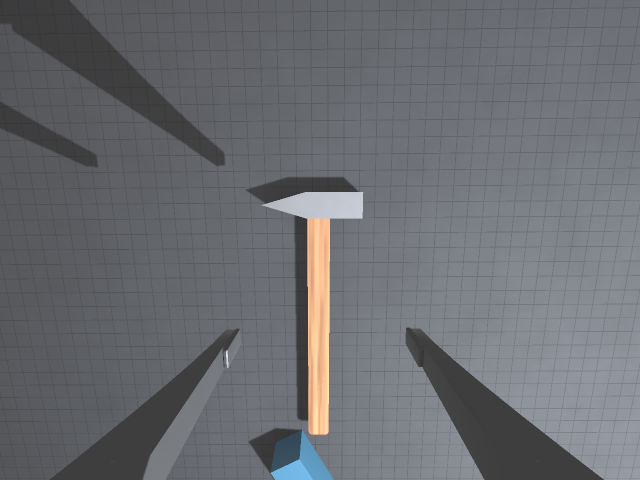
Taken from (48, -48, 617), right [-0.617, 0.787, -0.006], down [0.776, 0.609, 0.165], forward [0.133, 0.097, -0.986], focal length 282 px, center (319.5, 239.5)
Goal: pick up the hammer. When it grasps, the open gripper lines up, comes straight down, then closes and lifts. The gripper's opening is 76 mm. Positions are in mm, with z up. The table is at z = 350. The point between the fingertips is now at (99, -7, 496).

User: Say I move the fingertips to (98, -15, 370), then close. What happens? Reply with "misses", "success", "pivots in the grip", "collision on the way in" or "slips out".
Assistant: misses
